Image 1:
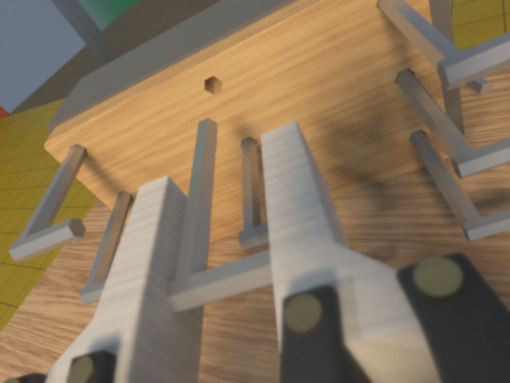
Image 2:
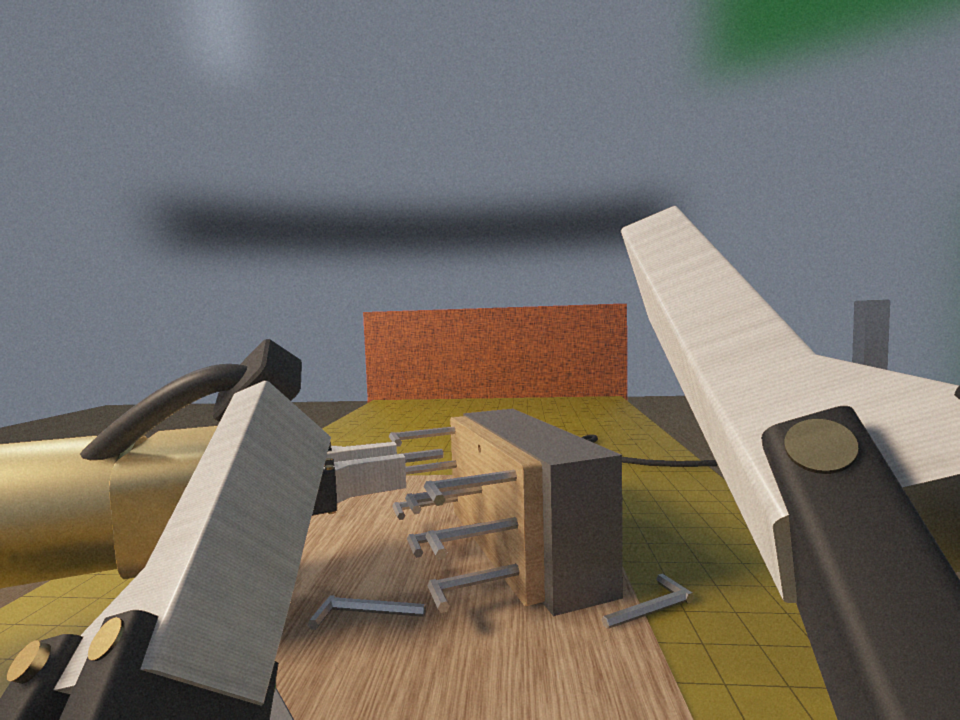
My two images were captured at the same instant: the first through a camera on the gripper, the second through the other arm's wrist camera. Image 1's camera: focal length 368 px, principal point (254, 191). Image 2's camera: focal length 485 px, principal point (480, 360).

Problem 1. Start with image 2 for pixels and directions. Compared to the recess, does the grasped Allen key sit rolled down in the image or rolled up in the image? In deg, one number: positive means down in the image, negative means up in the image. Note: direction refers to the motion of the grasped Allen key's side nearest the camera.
0
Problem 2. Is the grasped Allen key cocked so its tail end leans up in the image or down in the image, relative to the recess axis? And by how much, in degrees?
0 deg
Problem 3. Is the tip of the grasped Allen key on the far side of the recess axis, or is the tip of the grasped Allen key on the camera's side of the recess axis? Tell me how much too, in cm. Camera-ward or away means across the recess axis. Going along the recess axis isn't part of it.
0.02 cm to the far side
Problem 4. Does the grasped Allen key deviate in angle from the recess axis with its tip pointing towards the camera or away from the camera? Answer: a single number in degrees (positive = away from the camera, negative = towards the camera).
0
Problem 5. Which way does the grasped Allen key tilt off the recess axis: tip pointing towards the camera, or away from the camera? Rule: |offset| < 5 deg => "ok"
ok
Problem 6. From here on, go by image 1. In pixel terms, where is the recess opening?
(213, 85)
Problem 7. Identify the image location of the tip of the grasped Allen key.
(208, 126)
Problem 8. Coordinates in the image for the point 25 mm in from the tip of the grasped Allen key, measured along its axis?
(202, 179)
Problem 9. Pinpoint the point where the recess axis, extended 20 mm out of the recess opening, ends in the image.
(210, 114)
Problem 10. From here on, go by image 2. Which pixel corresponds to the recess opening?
(479, 448)
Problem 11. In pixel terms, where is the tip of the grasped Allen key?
(442, 453)
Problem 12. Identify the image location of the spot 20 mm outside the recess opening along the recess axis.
(451, 452)
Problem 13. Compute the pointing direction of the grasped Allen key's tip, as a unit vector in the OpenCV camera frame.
[0.94, -0.06, 0.32]
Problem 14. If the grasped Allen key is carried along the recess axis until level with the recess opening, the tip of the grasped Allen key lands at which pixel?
(479, 448)
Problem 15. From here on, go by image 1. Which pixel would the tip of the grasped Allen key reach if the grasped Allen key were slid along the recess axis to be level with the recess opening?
(212, 85)
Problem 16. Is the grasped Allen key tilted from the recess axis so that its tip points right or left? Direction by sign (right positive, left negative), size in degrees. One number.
0
